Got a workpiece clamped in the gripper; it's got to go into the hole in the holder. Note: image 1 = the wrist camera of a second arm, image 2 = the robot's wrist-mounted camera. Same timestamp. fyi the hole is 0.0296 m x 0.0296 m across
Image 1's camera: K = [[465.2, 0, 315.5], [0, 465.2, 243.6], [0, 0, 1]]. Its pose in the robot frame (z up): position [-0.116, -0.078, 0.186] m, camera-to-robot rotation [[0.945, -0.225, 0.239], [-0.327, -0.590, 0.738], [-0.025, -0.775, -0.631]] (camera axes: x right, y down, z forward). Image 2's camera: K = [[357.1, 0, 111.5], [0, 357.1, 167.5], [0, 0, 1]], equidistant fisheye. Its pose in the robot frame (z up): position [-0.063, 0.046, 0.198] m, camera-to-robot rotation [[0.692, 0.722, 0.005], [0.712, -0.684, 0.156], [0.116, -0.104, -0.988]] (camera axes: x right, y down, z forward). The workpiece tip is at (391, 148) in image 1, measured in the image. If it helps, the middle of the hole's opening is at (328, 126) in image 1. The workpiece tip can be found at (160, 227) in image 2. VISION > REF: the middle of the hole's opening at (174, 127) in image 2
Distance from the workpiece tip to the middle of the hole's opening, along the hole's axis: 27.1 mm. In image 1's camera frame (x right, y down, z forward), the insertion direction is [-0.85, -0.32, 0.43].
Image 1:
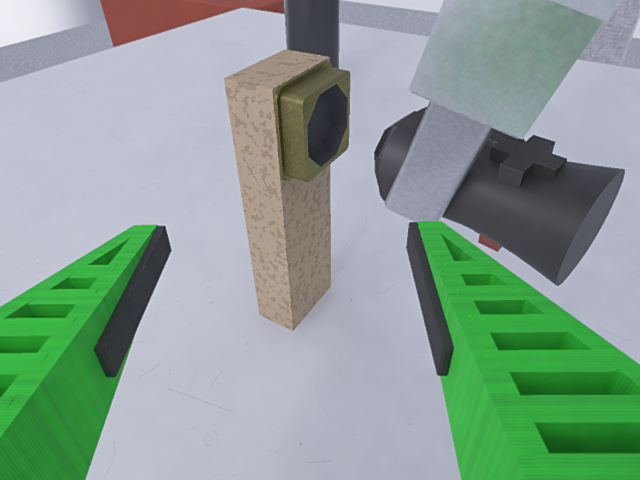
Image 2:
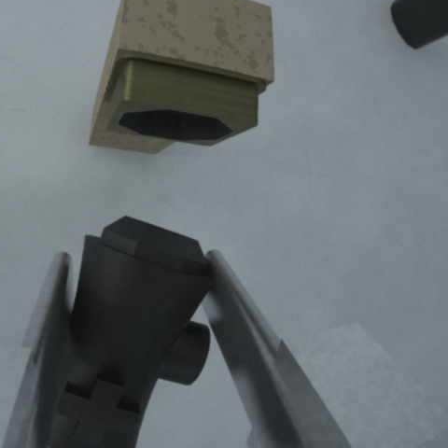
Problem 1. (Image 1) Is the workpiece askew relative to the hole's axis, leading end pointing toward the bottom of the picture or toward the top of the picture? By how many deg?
7° up
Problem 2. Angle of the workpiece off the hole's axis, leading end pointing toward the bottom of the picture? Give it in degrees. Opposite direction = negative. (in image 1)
-7
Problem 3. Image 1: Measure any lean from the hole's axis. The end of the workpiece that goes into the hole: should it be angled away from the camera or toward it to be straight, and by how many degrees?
Toward the camera, 11°
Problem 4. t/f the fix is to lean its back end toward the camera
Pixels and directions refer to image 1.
false
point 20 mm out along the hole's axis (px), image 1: (375, 138)
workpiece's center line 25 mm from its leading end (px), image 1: (451, 173)
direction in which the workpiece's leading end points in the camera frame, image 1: [-0.71, -0.44, 0.56]
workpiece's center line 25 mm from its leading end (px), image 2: (128, 314)
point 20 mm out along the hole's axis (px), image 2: (167, 201)
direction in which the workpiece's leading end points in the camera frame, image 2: [0.34, -0.93, 0.13]
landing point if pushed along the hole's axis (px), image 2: (170, 128)
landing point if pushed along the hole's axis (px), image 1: (327, 132)
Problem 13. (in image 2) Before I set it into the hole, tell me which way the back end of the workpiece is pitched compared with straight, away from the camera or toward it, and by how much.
Toward the camera by 3°
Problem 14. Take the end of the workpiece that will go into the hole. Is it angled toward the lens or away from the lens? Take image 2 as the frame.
Away from the lens
